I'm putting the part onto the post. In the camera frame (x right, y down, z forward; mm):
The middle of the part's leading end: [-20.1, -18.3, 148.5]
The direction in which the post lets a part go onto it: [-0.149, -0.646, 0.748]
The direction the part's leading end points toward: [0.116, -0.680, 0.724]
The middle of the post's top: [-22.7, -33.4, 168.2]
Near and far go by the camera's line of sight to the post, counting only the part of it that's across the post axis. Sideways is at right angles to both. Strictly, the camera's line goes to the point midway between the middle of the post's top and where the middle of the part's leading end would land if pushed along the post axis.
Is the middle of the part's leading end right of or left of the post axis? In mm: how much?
left, 1.2 mm
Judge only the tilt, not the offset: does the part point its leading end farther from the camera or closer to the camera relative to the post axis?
closer
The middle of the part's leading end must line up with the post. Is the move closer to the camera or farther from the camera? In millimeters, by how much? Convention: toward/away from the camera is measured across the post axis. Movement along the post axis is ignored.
farther, 1.4 mm
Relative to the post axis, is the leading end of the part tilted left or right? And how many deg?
right, 15 deg
